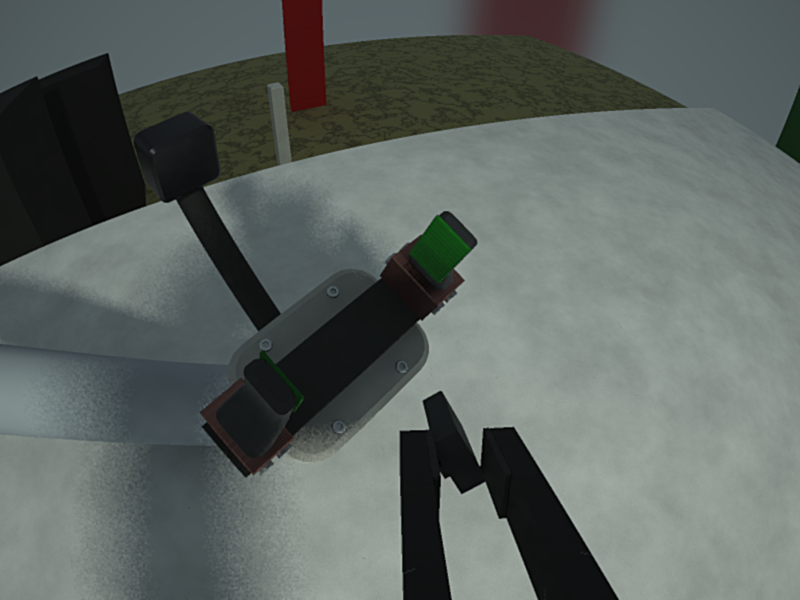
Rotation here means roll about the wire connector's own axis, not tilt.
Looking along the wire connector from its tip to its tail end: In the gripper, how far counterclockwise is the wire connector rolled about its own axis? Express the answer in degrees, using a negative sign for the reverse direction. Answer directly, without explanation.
-30
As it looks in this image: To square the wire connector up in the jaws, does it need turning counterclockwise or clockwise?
clockwise
